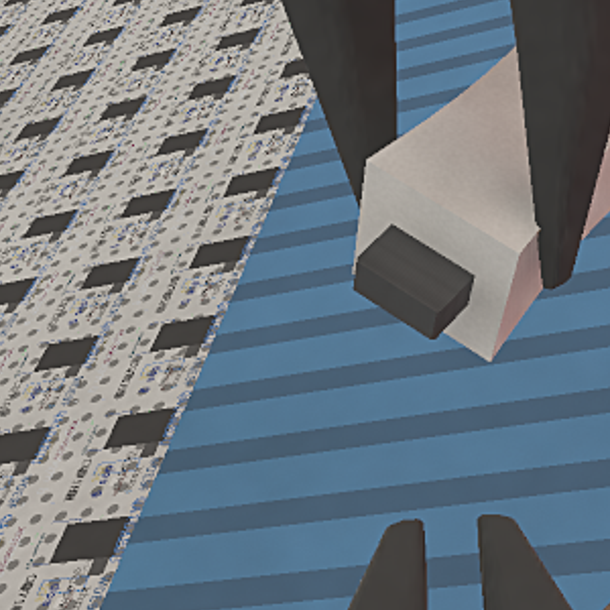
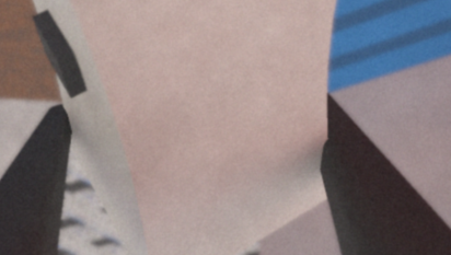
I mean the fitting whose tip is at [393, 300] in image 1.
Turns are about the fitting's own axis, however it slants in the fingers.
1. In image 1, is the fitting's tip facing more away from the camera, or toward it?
toward

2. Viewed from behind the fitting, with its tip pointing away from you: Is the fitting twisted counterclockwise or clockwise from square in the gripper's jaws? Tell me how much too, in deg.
27 deg counterclockwise

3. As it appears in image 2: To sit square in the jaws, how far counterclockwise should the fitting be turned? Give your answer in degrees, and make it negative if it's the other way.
-27

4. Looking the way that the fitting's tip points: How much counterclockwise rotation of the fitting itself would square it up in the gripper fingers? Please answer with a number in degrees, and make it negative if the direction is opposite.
-27
